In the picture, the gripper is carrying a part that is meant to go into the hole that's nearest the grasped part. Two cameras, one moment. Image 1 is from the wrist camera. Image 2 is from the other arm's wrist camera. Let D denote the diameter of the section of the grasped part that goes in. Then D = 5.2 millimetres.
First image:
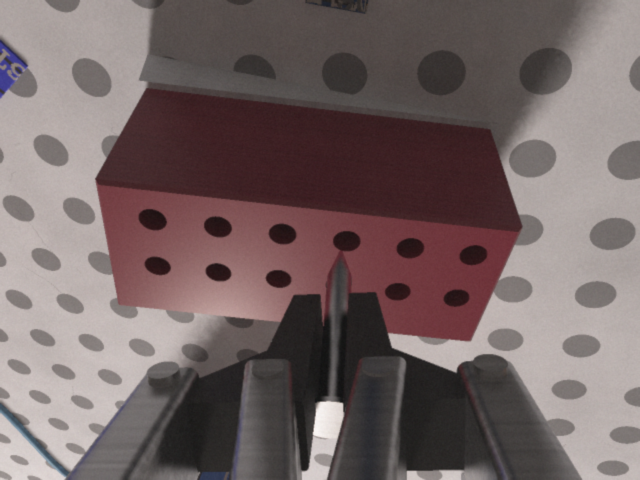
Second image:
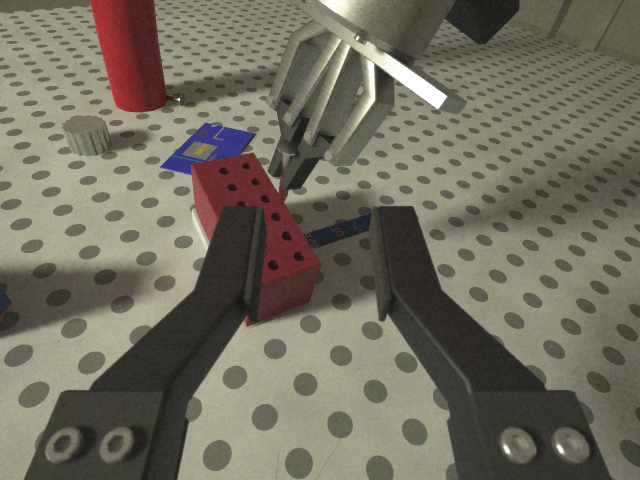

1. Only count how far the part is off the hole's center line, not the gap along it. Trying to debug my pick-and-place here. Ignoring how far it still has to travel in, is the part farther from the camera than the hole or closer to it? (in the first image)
Closer

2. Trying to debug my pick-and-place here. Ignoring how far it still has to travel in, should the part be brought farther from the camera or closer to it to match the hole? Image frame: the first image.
Farther

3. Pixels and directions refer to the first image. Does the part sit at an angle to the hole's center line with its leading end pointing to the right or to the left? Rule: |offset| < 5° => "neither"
neither
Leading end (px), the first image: x=341, y=251
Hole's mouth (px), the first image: x=346, y=241
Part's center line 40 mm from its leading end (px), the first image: x=331, y=415
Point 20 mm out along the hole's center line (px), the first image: x=345, y=306
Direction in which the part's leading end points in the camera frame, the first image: [0.07, -0.67, 0.74]
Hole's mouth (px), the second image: x=276, y=216
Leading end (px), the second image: x=281, y=204
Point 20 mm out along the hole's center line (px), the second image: x=279, y=192
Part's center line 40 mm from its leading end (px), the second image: x=288, y=147
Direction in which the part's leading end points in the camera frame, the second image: [-0.16, 0.63, 0.76]
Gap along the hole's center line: 7.4 mm
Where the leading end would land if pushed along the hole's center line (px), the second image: x=280, y=213
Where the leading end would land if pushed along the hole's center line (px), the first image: x=341, y=229
